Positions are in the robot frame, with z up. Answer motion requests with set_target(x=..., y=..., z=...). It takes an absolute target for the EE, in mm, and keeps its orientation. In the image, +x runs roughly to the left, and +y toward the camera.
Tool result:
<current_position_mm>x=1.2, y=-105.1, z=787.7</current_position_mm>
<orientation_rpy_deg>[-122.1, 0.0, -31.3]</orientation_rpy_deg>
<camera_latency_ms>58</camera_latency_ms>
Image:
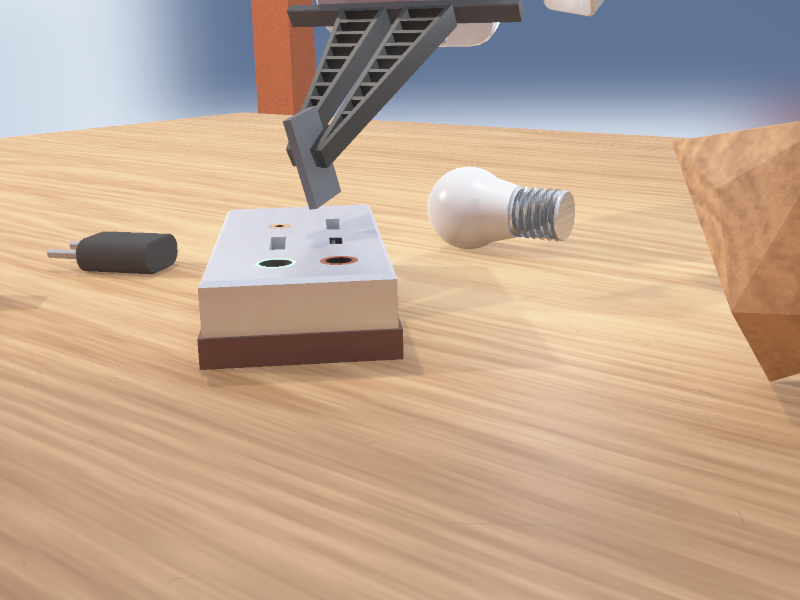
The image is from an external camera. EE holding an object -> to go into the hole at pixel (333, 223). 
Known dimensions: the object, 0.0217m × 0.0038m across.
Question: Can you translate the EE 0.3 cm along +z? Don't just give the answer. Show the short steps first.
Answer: Now at x=1.2, y=-105.1, z=787.7
Move by x=0.0, y=0.0, z=3.0
x: 1.2 + 0.0 = 1.2
y: -105.1 + 0.0 = -105.1
z: 787.7 + 3.0 = 790.7
Answer: set_target(x=1.2, y=-105.1, z=790.7)
